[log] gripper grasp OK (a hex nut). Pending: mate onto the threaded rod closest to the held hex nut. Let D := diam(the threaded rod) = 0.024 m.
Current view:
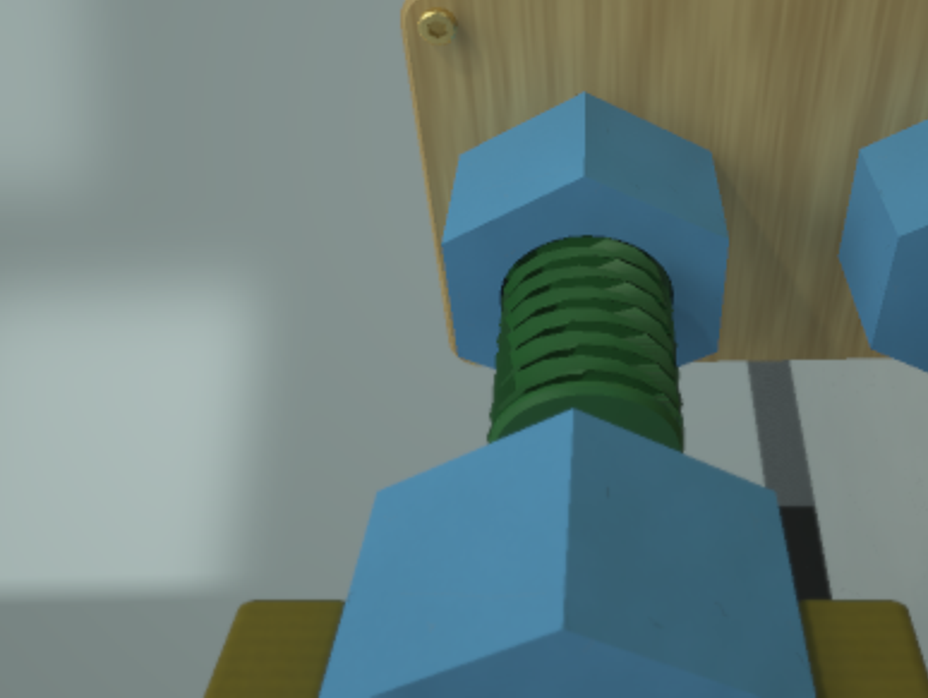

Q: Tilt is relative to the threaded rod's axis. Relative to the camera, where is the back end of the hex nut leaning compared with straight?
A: Toward the camera
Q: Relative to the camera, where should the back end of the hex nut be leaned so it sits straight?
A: Away from the camera
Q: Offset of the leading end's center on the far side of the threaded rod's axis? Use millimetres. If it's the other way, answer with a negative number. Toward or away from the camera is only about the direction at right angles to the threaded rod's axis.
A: -1.7
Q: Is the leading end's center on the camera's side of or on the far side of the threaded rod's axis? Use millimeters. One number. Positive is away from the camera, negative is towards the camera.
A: -1.7
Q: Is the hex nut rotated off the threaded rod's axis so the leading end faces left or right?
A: right
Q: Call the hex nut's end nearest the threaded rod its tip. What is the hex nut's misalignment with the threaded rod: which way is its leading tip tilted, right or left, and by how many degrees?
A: Right, 2 degrees
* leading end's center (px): (578, 562)
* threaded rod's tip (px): (587, 454)
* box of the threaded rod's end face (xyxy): [494, 394, 679, 507]
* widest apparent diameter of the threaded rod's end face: 185 px
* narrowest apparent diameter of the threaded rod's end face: 113 px
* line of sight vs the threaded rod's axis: 55 deg
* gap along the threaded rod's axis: 13.7 mm
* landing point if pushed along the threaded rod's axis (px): (579, 445)
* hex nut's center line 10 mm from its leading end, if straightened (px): (577, 667)
